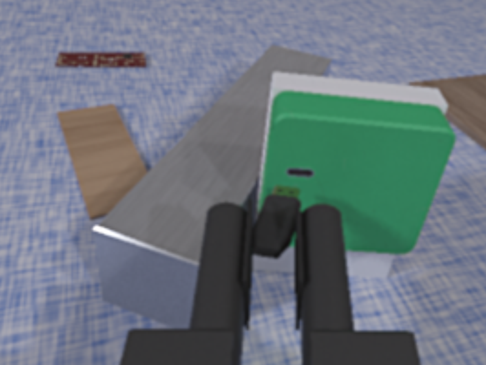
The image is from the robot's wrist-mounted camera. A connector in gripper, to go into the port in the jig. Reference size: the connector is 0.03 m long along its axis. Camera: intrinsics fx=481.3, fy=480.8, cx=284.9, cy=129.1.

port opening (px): [300, 172]
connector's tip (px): [287, 189]
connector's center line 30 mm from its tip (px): [266, 251]
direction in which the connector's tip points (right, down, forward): [0.18, -0.43, 0.88]
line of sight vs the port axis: 38°

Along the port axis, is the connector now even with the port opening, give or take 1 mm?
no
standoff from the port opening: 9.2 mm
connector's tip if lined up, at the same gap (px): [301, 190]
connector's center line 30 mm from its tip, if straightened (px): [290, 263]
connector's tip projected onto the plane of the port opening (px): [286, 171]

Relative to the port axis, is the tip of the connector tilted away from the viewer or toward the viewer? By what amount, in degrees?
away, 8°

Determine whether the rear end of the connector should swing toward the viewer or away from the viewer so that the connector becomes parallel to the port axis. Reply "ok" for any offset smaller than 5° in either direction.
away

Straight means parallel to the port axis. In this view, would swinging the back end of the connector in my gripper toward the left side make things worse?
Yes

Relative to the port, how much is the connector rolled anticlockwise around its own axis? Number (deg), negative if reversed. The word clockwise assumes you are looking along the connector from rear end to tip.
6
